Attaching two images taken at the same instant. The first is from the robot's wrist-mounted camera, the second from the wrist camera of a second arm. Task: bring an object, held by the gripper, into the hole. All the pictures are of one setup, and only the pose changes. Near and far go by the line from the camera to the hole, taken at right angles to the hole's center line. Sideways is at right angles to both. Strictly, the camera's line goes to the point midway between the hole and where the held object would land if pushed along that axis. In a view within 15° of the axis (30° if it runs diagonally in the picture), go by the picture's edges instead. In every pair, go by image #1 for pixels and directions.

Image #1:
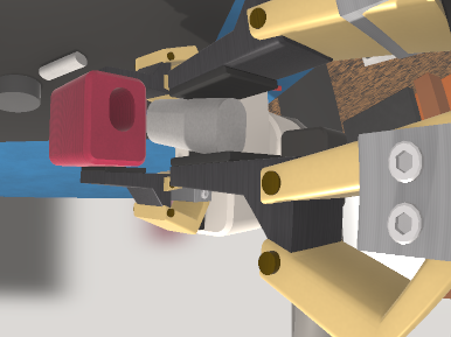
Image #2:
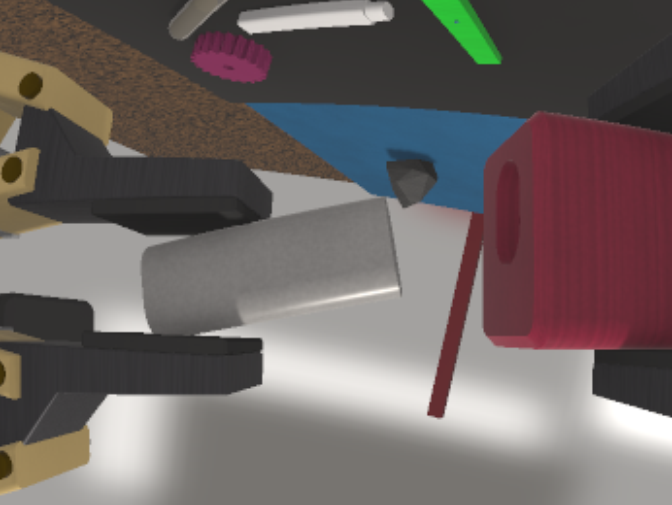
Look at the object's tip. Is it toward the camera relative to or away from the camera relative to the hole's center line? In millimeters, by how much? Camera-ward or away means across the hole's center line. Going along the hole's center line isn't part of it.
away, 1 mm
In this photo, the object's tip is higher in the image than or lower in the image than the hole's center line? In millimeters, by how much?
lower, 8 mm
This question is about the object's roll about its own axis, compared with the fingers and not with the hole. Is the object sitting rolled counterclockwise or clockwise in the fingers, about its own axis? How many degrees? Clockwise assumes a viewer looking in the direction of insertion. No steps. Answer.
counterclockwise, 3°
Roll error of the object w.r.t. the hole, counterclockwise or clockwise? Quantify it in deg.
counterclockwise, 5°
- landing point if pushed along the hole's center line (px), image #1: [128, 127]
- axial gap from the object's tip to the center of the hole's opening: 20 mm

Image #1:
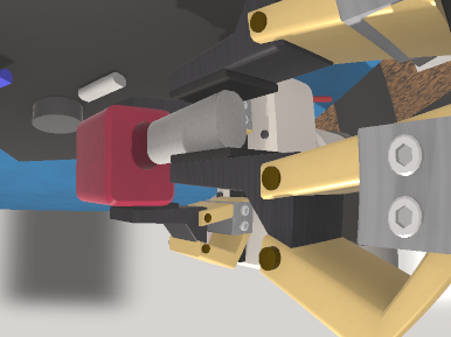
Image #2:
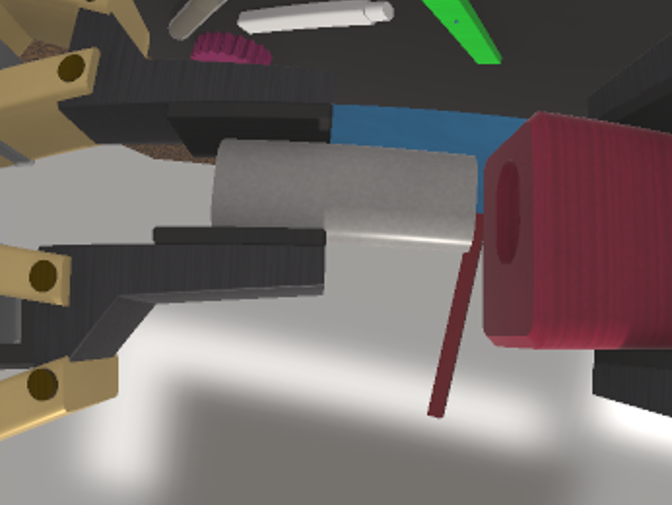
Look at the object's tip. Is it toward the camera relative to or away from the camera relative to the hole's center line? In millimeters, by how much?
away, 2 mm
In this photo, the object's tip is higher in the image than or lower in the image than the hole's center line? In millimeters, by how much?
0 mm
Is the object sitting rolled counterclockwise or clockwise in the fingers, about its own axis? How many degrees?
clockwise, 2°
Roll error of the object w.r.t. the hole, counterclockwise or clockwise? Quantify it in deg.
clockwise, 2°
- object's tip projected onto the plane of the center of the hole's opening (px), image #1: [150, 144]
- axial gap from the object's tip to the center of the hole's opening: 7 mm

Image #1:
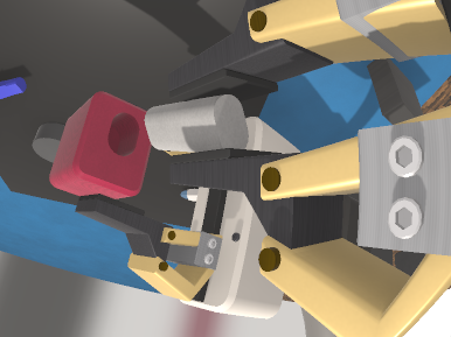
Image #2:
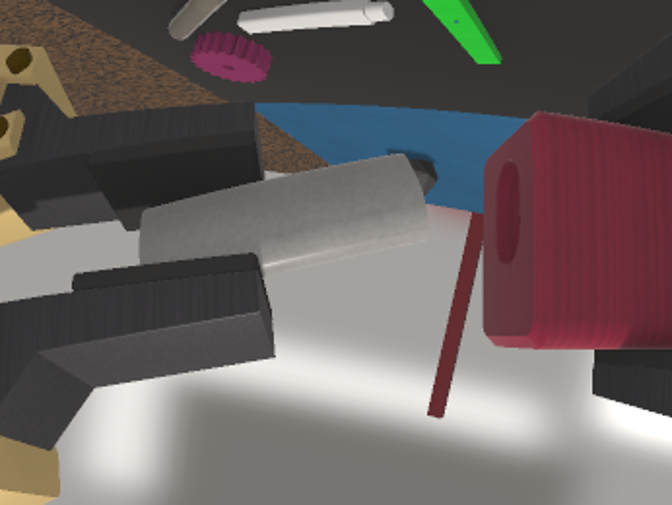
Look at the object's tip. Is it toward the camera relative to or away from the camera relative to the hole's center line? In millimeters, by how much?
away, 4 mm
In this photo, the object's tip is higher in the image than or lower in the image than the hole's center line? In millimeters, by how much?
lower, 4 mm
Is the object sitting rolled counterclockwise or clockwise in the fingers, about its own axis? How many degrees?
counterclockwise, 21°
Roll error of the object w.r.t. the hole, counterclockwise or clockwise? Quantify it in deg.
counterclockwise, 40°
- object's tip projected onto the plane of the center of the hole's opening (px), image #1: [136, 139]
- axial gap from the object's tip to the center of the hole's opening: 17 mm

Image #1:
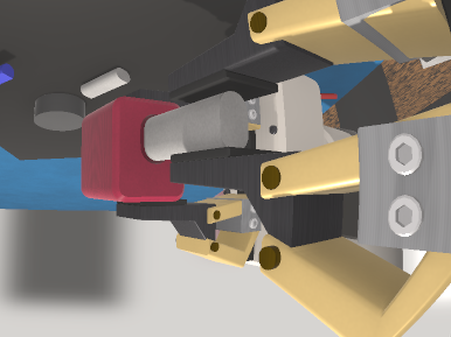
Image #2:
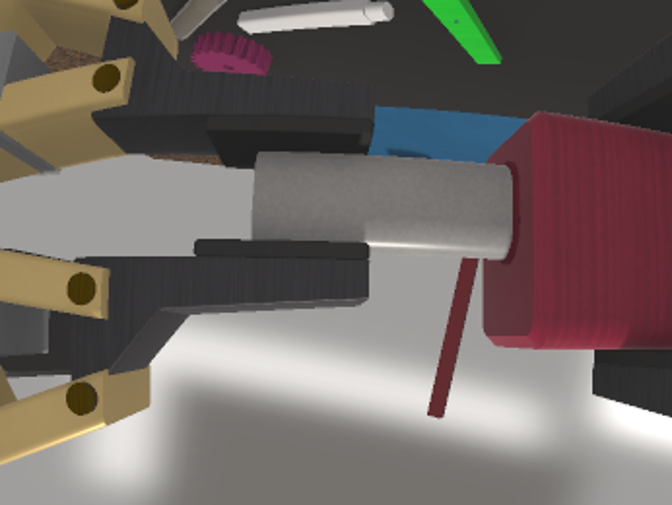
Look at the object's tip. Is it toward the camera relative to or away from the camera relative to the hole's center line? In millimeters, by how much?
0 mm
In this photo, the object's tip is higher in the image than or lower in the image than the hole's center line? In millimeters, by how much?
0 mm
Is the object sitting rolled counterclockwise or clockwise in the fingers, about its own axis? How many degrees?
0°
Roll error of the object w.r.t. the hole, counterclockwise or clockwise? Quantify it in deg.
0°
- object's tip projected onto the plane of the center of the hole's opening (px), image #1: [155, 138]
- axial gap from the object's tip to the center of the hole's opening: 1 mm
